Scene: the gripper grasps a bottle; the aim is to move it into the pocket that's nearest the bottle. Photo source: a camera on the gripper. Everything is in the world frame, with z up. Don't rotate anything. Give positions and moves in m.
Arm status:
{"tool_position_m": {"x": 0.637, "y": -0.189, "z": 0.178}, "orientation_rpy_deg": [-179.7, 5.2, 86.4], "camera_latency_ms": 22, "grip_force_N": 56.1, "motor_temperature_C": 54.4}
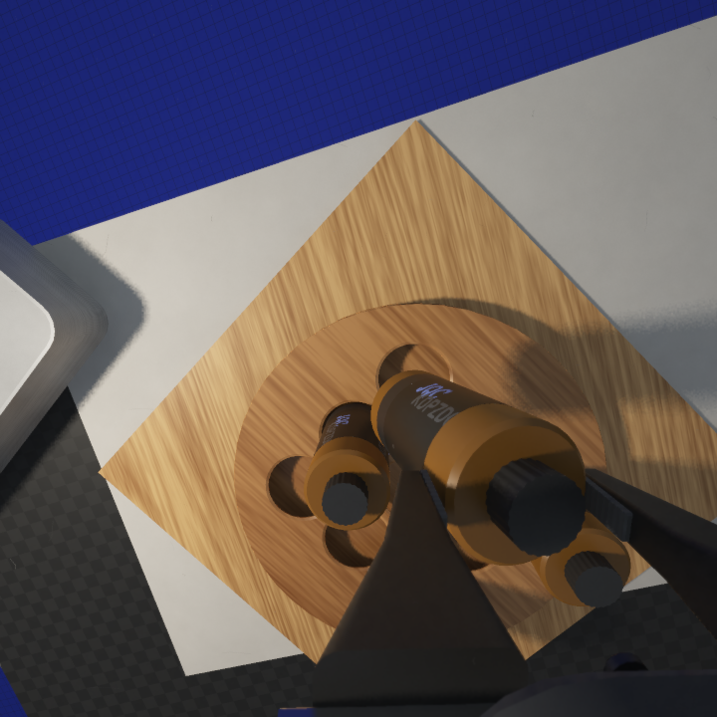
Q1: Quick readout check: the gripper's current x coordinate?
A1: 0.637 m
